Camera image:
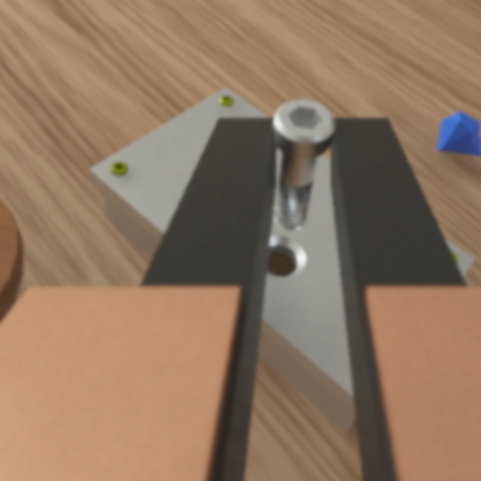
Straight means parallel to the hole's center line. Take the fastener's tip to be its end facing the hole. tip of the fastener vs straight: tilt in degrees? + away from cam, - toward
+3°

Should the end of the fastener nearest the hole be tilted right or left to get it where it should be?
left

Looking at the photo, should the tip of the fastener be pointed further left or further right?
It should be pointed further left.
